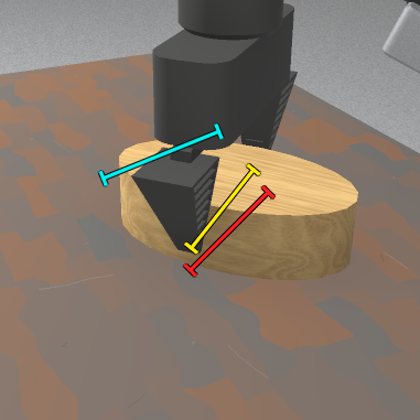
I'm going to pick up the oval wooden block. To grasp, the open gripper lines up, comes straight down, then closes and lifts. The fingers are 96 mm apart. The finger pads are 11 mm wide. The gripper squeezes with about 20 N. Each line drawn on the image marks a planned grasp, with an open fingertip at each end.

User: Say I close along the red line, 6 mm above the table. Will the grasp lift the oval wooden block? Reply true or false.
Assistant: true
